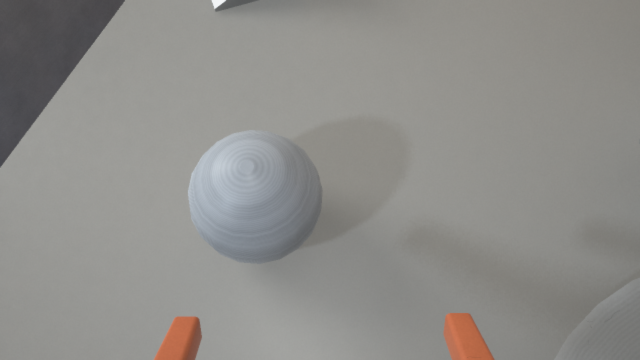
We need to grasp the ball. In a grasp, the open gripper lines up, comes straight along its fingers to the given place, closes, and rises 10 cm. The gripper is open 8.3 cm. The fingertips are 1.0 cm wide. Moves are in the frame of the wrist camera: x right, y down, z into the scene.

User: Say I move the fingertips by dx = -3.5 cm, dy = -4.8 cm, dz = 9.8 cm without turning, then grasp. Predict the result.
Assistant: It's held firmly, and lifts cleanly.

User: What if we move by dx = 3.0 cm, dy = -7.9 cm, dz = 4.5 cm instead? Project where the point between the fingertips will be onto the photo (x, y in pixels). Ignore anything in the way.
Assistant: [392, 113]
